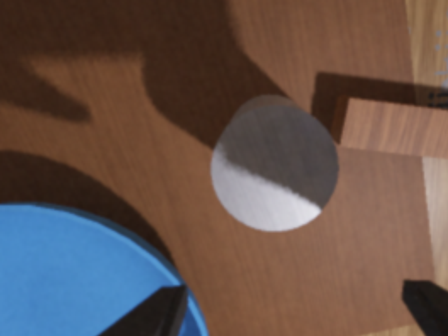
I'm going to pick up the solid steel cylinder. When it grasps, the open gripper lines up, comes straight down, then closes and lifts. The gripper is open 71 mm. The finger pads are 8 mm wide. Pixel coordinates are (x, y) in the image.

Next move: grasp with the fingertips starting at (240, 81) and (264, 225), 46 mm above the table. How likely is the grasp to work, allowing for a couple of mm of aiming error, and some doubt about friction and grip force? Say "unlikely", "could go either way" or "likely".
could go either way
